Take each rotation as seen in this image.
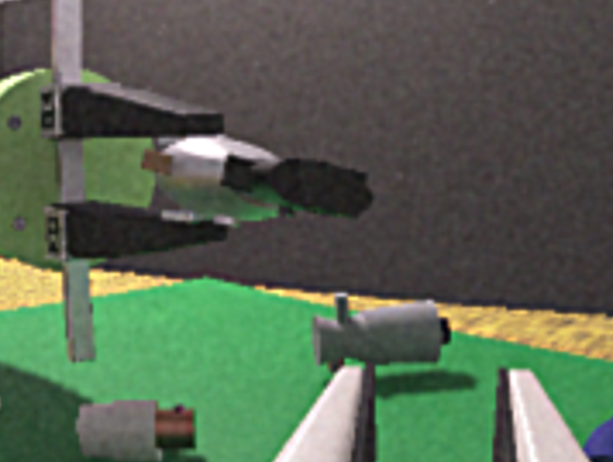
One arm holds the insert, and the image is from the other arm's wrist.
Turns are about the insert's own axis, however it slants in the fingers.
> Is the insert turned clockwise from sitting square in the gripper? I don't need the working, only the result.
yes
